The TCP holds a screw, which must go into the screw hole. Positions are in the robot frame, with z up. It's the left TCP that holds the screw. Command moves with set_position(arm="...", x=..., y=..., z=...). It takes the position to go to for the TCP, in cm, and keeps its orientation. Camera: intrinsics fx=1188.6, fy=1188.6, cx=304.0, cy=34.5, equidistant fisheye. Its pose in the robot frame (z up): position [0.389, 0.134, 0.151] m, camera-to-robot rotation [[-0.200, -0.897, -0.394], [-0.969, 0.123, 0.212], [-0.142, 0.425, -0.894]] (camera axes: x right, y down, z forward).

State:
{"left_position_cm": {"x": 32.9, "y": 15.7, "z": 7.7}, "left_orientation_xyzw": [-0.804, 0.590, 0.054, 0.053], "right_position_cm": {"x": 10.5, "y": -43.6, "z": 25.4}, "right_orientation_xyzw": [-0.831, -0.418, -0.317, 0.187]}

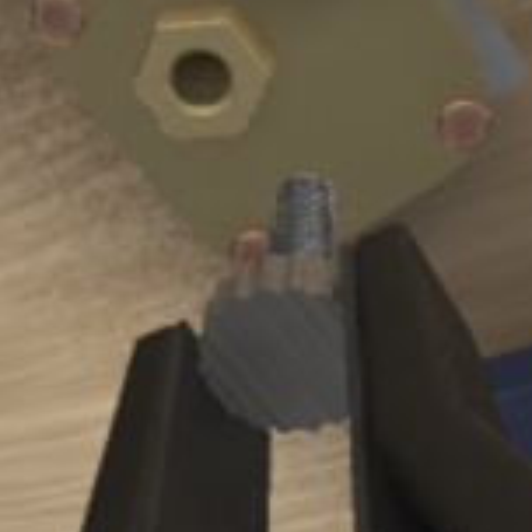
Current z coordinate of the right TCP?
25.4

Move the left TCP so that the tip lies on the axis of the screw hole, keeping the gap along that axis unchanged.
set_position(arm="left", x=33.1, y=17.0, z=7.9)

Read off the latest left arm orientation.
[-0.804, 0.590, 0.054, 0.053]
